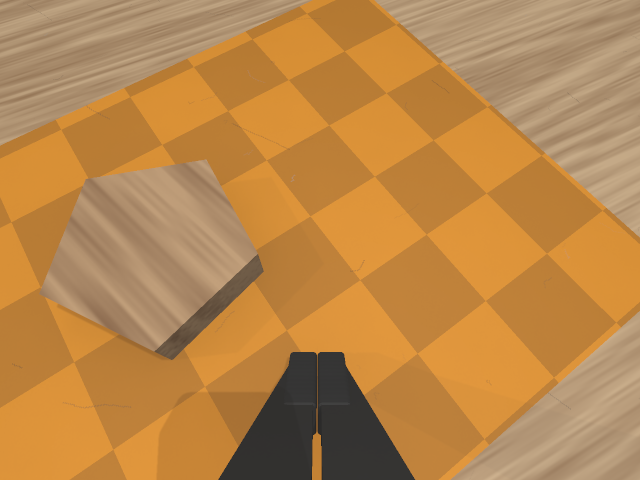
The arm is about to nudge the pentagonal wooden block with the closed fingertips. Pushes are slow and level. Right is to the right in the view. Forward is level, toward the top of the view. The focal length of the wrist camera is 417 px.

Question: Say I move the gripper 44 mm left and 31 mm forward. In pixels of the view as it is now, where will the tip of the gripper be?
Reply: (205, 283)

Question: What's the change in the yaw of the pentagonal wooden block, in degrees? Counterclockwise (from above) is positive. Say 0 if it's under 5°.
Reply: 0
